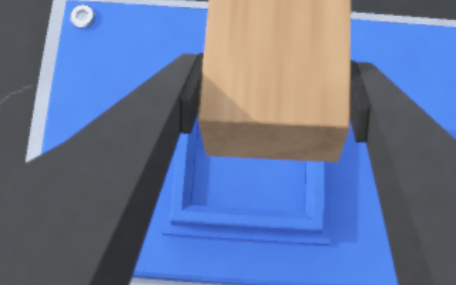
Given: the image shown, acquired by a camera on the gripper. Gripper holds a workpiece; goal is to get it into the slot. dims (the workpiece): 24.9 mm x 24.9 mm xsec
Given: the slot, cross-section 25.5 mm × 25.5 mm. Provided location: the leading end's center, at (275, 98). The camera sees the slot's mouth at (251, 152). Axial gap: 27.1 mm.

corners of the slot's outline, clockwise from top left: (199, 95), (309, 103), (305, 210), (190, 203)

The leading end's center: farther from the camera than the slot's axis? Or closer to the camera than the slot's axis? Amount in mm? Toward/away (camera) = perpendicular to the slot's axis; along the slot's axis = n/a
3 mm farther

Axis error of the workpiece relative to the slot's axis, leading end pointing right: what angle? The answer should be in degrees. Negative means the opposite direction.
3

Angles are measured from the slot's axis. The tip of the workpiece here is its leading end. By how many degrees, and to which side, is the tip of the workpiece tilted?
3° to the right
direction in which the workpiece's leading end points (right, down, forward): [-0.01, 0.41, 0.91]
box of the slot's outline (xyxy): [190, 95, 309, 210]
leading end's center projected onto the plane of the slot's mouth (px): (267, 140)
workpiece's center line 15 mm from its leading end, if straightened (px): (280, 68)
